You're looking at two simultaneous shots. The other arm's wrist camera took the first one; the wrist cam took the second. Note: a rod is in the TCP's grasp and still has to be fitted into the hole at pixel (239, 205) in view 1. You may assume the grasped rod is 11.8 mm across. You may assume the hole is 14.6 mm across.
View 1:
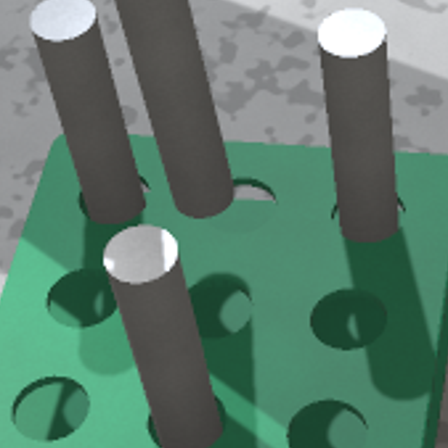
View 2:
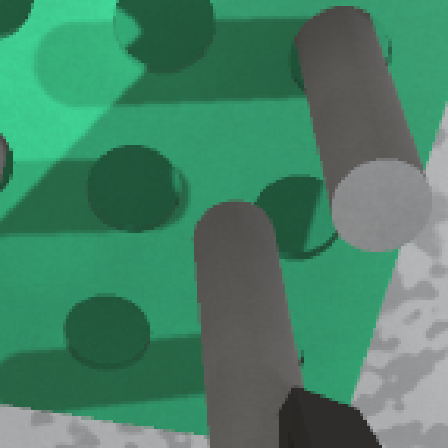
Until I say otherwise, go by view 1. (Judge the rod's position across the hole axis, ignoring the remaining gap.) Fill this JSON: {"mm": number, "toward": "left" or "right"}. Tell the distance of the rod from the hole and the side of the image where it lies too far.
{"mm": 6, "toward": "left"}
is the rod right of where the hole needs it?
no
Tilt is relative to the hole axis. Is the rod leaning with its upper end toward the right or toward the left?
Its upper end is leaning toward the left.
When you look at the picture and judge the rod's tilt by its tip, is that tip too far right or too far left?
The tip is too far right.
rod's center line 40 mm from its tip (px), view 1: [161, 35]
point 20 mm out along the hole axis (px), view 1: [226, 136]
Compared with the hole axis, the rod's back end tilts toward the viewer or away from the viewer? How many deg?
away, 1°
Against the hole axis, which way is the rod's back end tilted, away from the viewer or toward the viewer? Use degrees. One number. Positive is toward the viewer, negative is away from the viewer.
-1
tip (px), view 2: [233, 238]
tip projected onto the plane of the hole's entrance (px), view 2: [229, 190]
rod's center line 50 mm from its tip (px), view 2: [259, 427]
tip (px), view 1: [204, 194]
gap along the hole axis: 16 mm
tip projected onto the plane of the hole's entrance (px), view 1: [215, 248]
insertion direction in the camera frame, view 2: [0.00, -0.60, 0.80]
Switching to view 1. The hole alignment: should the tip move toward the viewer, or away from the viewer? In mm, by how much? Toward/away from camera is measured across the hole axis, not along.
away, 10 mm
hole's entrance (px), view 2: [297, 218]
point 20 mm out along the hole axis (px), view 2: [307, 281]
